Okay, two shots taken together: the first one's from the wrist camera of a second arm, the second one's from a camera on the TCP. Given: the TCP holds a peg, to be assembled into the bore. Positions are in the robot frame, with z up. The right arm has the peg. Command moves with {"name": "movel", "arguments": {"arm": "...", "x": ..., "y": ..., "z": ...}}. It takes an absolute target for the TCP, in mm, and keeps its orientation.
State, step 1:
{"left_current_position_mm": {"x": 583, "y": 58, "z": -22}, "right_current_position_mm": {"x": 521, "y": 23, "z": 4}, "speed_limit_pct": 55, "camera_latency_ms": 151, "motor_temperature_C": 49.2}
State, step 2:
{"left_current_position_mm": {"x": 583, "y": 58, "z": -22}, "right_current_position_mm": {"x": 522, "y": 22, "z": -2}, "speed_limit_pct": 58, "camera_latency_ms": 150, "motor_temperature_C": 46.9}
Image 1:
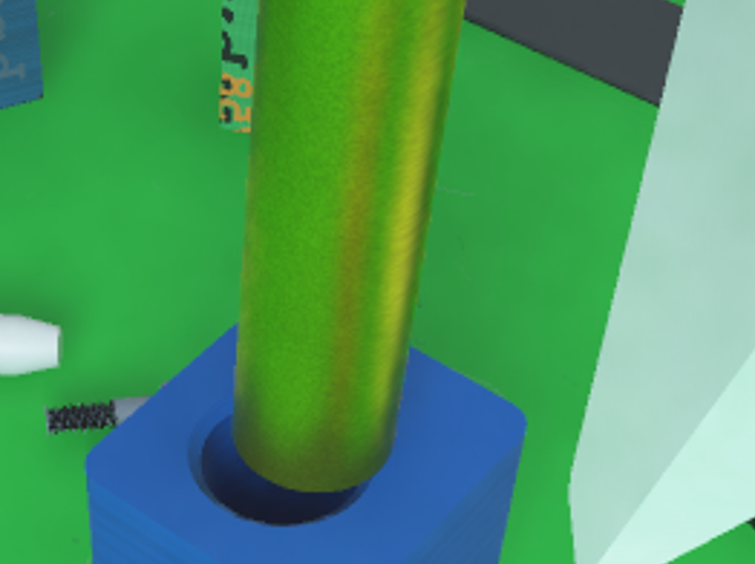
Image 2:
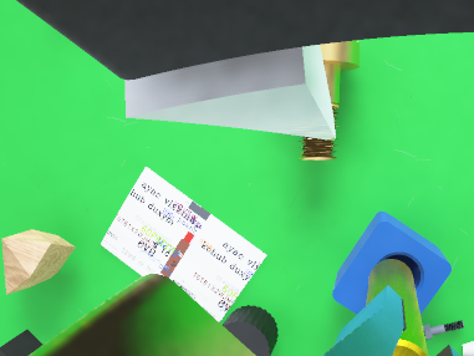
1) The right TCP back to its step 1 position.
{"name": "movel", "arguments": {"arm": "right", "x": 521, "y": 23, "z": 4}}
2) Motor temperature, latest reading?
46.9 C
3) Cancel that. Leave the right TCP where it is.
{"name": "movel", "arguments": {"arm": "right", "x": 522, "y": 22, "z": -2}}
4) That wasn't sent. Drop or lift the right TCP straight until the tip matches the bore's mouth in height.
{"name": "movel", "arguments": {"arm": "right", "x": 522, "y": 22, "z": -4}}
